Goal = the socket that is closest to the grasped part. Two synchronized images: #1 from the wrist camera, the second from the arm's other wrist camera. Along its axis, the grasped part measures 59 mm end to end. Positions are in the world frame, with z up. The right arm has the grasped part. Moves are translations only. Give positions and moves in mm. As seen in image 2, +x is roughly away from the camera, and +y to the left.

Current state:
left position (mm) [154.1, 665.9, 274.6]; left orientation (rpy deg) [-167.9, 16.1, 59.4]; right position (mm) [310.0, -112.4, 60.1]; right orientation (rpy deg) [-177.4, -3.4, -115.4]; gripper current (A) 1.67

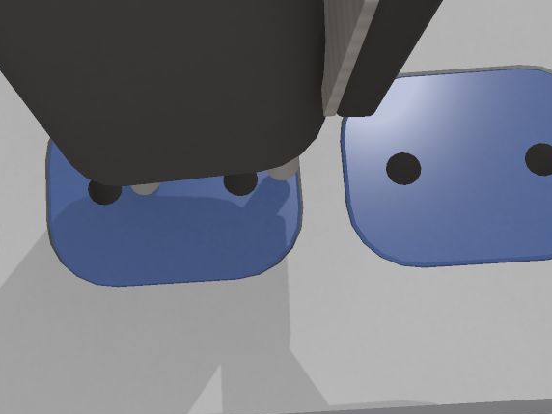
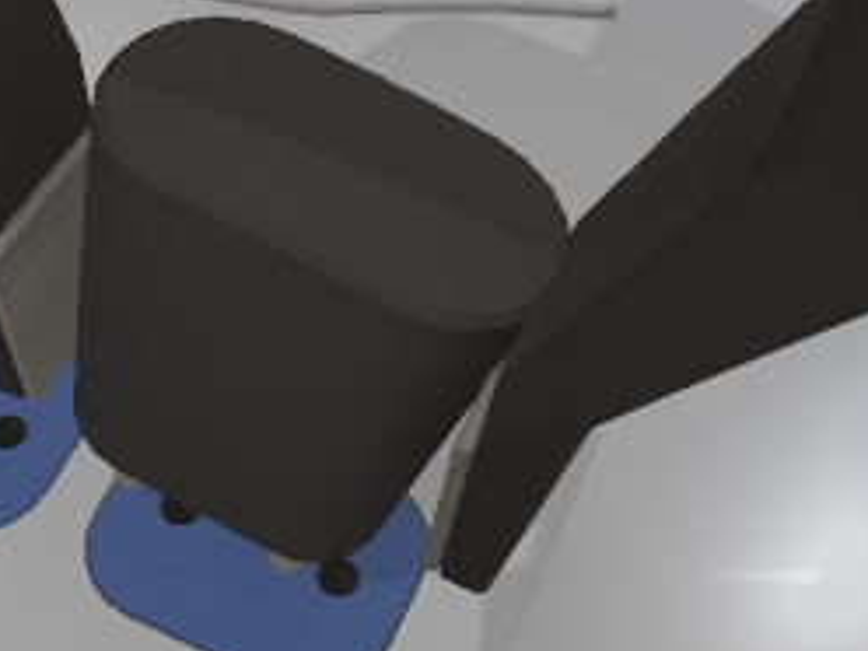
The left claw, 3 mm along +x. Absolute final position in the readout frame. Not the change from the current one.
[157.1, 665.9, 274.6]
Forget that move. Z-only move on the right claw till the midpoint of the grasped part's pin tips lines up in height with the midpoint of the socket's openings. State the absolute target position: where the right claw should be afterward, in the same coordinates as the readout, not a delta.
[310.0, -112.4, 58.3]
